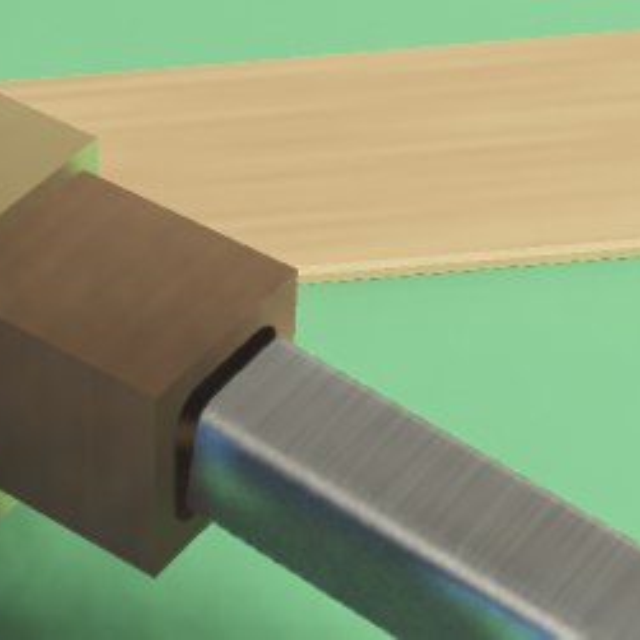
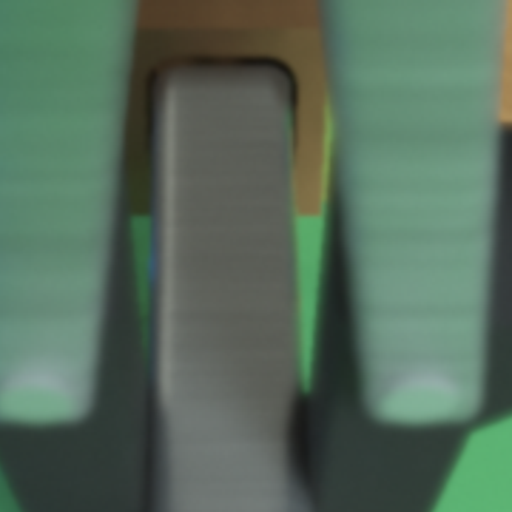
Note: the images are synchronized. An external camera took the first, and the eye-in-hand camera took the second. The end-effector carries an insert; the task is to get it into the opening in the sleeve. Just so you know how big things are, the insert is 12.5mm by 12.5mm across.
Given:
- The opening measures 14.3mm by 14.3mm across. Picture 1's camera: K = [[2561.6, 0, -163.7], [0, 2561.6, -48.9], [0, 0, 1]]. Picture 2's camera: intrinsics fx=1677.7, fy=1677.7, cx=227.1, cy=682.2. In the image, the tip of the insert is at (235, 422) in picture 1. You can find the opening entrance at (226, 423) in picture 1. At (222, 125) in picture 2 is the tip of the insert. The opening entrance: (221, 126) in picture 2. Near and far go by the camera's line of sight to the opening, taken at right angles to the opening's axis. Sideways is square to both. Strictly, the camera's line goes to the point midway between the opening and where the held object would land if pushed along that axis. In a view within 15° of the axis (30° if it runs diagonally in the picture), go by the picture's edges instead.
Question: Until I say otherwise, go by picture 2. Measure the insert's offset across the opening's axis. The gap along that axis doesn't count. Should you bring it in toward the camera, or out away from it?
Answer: Out away from it
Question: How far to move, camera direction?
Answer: 0.6 mm away from the camera.
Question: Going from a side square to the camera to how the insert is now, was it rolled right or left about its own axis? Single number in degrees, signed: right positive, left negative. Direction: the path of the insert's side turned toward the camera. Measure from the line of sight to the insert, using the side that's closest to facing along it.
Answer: 1
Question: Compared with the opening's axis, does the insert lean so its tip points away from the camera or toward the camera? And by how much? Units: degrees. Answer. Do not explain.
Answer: toward, 6°
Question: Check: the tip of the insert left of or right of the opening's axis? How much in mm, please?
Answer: 0.0 mm
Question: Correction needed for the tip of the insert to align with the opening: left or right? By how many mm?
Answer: 0.0 mm
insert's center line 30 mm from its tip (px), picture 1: (568, 622)
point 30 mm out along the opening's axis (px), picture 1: (560, 597)
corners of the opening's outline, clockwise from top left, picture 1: (175, 405), (278, 311), (273, 440), (173, 536)
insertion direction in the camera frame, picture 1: [-0.74, -0.32, 0.59]
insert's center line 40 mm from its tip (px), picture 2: (226, 437)
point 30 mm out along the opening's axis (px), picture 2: (220, 319)
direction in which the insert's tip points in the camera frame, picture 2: [-0.01, -0.82, 0.58]
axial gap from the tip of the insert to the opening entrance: 0.9 mm
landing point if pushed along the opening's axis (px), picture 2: (222, 120)
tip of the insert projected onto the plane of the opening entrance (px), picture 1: (226, 417)
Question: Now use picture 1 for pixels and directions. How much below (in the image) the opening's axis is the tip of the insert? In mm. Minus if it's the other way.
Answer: -0.4
